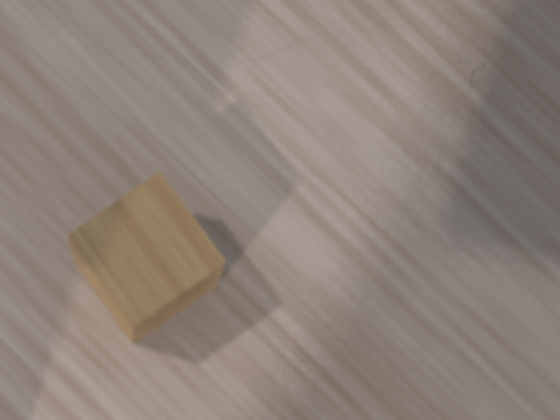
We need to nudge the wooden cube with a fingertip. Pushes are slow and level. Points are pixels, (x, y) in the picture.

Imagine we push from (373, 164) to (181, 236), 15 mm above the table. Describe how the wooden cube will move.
It slides along with almost no turn.
